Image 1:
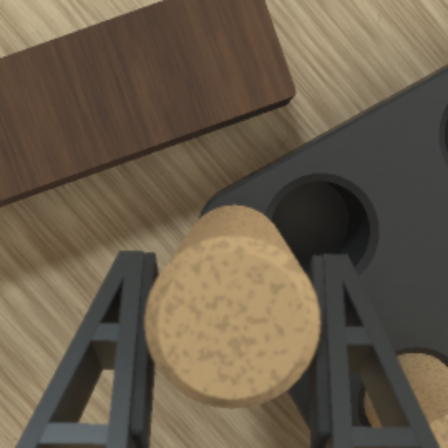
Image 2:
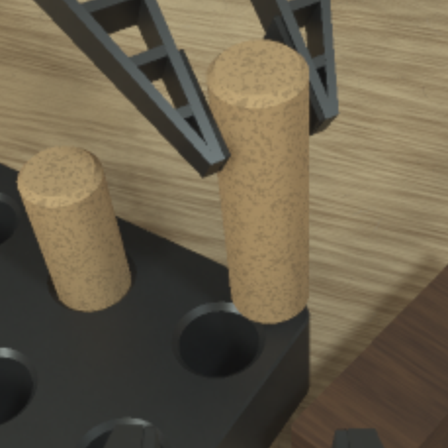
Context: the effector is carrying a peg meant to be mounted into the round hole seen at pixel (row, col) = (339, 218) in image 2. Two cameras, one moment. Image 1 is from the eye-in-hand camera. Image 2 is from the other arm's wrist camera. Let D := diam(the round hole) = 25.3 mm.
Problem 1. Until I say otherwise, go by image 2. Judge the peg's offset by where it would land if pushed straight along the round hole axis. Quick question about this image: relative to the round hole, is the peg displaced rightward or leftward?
It's displaced rightward.

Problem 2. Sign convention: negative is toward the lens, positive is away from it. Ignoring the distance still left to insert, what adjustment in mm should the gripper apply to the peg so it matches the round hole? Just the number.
-13.6
